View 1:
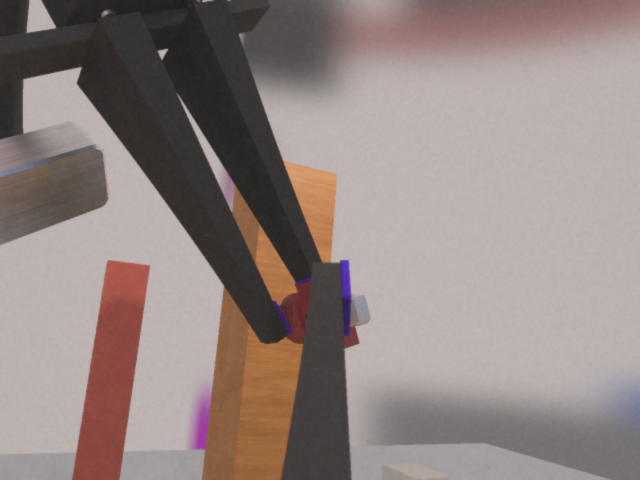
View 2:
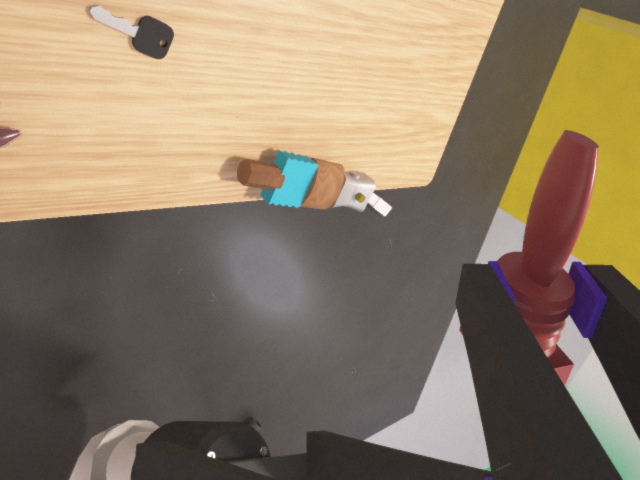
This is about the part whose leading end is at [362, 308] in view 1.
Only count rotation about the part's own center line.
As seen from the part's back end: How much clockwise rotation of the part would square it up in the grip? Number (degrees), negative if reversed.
15.5
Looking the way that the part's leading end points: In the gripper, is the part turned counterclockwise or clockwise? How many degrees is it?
Counterclockwise, 15.5 deg
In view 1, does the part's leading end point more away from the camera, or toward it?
Toward
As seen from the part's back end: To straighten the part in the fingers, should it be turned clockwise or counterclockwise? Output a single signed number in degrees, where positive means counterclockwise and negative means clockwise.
-15.5
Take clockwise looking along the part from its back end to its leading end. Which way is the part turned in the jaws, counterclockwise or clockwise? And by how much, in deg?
Counterclockwise, 15.5 deg
